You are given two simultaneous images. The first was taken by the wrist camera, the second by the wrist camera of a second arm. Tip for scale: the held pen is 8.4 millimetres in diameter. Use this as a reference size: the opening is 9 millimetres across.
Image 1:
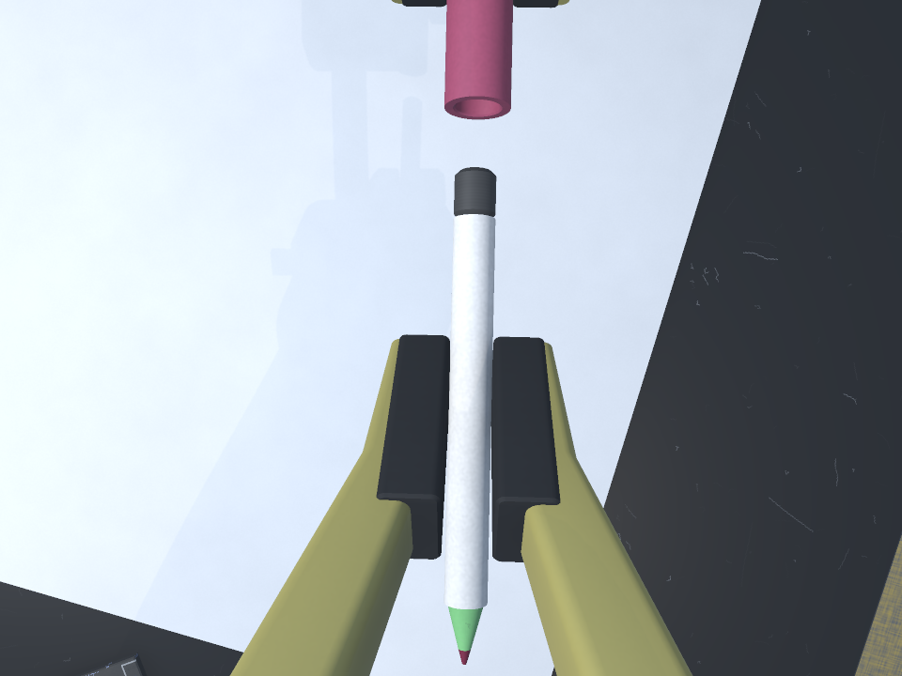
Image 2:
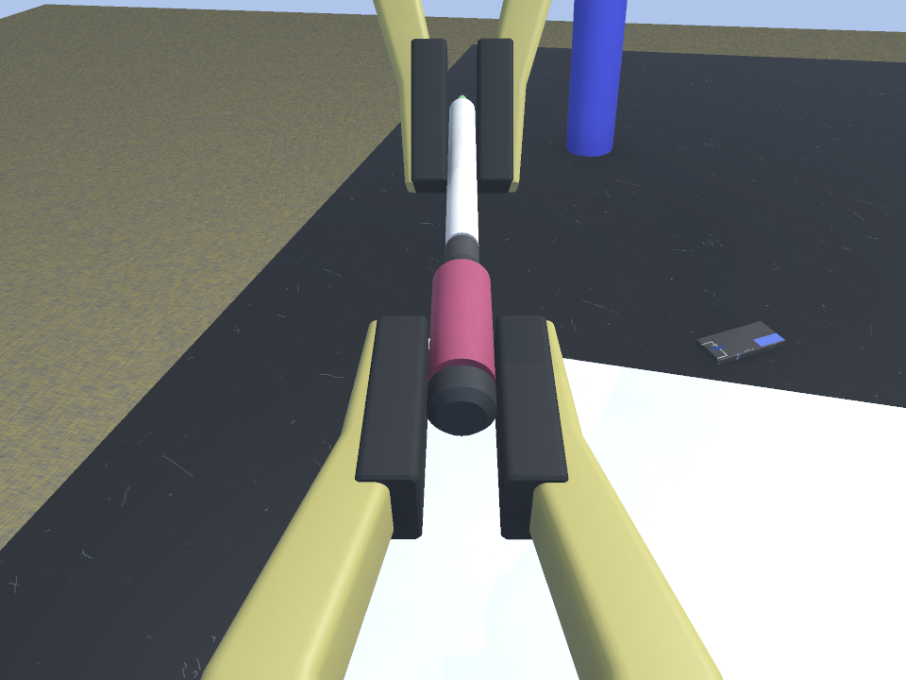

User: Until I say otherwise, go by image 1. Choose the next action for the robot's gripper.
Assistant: Swing the held pen's rear end 2.2 deg to the far side, pivoting on its leading end. Shift the held pen 4.6 mm to the near side. Then guide it straight in.
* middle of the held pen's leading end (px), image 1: (475, 172)
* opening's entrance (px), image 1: (477, 108)
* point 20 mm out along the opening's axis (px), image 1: (475, 209)
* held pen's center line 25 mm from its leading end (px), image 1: (472, 294)
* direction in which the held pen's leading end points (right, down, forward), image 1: [0.02, -1.00, 0.06]
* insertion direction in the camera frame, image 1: [0.02, -1.00, 0.03]
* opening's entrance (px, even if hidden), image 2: (461, 282)
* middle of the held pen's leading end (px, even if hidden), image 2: (461, 270)
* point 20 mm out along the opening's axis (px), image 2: (461, 234)
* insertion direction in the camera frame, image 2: [-0.01, 0.66, -0.75]
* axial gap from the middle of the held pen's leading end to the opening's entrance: 11.3 mm
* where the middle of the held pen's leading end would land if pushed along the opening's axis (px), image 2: (461, 299)
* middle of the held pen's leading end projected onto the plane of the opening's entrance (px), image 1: (476, 116)
